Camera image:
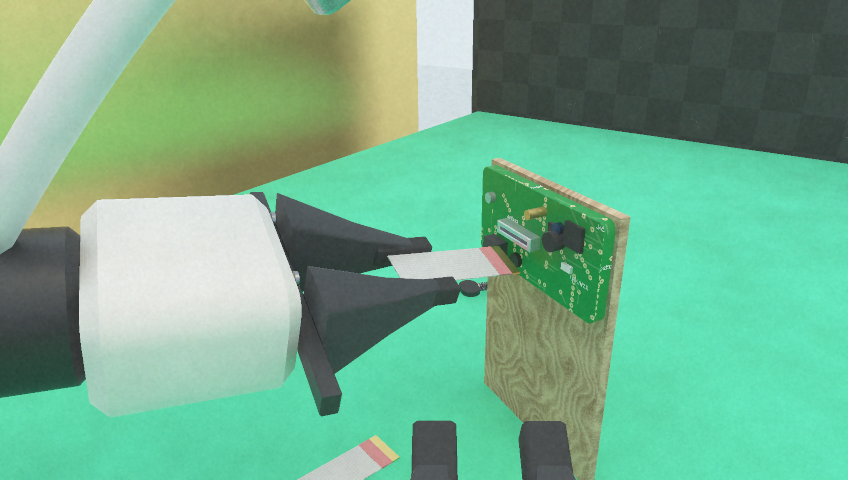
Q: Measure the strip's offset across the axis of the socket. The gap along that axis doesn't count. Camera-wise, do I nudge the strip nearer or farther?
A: nearer

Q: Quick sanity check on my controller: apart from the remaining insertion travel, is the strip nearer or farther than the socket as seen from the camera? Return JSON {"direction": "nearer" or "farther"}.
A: {"direction": "farther"}

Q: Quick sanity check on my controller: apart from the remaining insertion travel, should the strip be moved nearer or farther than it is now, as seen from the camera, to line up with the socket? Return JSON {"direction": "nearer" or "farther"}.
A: {"direction": "nearer"}

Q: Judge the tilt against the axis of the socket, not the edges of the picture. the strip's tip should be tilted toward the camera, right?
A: yes

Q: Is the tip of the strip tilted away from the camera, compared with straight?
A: Yes

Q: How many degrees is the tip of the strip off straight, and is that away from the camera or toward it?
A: 2°, away from the camera

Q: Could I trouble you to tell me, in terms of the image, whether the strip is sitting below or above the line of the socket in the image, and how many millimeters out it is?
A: Below, 9 mm

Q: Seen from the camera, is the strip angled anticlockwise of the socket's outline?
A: No

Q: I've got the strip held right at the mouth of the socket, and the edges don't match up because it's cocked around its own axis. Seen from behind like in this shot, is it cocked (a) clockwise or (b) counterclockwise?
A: a

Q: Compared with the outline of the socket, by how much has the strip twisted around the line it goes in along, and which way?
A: Clockwise, 14°.

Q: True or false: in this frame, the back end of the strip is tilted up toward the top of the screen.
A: True
